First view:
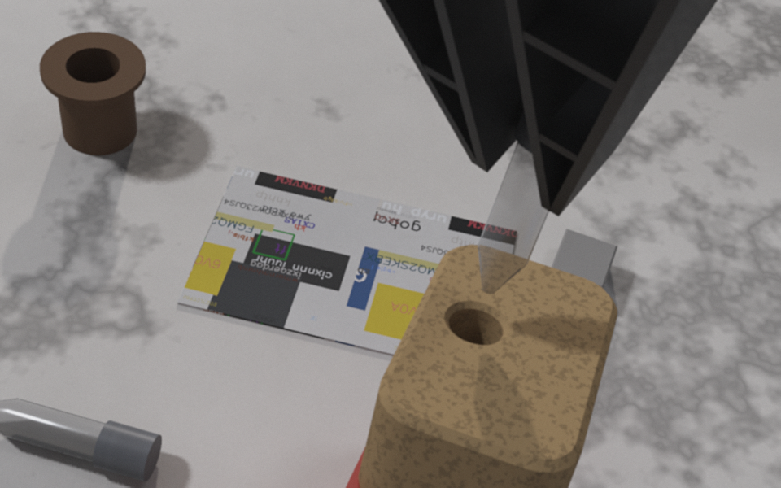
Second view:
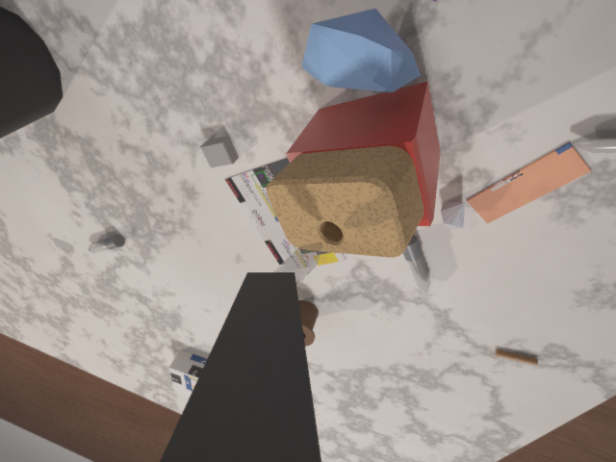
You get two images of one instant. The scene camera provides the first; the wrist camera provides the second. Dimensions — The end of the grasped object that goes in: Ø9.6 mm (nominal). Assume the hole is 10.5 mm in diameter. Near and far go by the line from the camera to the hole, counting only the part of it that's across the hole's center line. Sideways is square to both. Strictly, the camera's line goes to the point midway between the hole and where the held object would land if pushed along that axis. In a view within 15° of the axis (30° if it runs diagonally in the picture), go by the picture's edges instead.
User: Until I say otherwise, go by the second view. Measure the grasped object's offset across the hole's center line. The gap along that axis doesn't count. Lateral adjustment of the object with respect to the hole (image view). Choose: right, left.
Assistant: Right
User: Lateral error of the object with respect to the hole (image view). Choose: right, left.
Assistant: Left
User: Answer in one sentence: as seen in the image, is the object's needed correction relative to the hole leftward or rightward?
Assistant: Its needed correction is rightward.
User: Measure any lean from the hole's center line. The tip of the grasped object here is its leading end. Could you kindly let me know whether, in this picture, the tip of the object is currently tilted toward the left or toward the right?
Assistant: The tip is tilted toward the right.
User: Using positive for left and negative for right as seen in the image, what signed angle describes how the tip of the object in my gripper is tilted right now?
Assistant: -6°
